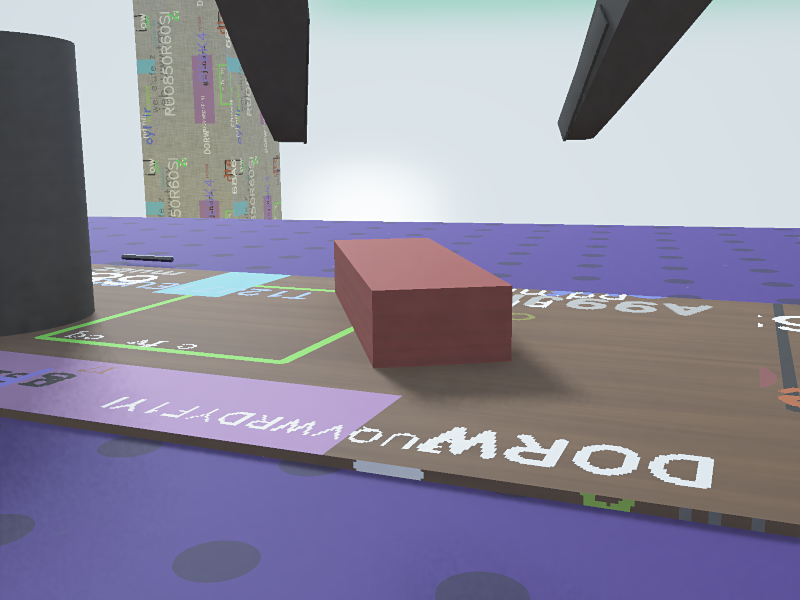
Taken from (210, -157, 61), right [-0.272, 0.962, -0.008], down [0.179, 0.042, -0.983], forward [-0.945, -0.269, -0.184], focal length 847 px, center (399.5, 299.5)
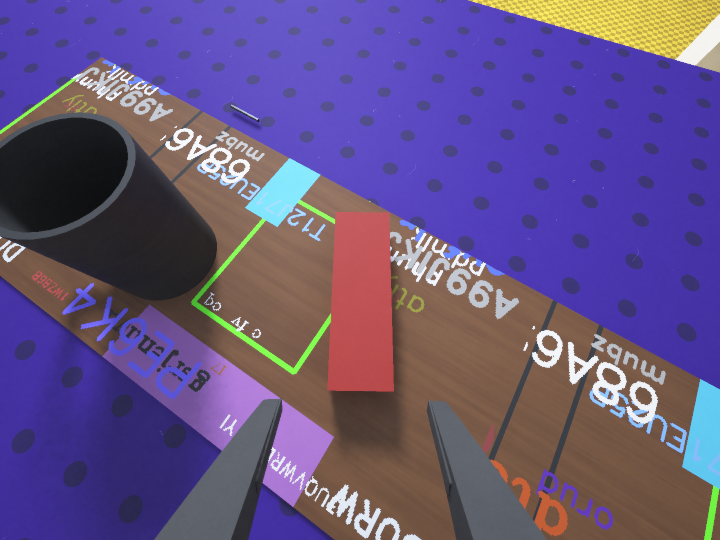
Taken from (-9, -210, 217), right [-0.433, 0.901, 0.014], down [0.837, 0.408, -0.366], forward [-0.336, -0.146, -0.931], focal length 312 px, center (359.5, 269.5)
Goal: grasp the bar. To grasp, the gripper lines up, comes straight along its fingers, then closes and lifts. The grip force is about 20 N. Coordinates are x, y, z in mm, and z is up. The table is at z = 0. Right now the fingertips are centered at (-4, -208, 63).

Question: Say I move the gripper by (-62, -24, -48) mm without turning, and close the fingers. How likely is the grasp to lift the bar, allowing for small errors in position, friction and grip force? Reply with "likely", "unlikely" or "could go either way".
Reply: likely

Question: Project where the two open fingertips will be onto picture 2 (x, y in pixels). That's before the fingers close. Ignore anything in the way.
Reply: (313, 294) and (411, 296)
